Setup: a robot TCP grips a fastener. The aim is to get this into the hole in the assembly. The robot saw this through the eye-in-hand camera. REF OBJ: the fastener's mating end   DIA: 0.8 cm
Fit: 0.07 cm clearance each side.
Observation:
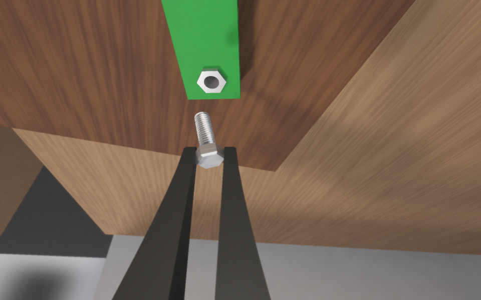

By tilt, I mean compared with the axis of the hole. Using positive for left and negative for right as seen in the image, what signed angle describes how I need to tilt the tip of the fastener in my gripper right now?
-14°

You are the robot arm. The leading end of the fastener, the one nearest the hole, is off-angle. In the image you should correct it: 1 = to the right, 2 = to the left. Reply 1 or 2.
1

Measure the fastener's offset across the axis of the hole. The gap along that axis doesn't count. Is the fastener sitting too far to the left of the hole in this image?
Yes

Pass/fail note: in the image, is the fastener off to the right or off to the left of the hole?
Off to the left

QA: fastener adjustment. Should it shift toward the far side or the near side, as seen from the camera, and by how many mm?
Far side, 1.9 mm

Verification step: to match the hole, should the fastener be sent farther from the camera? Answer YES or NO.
YES
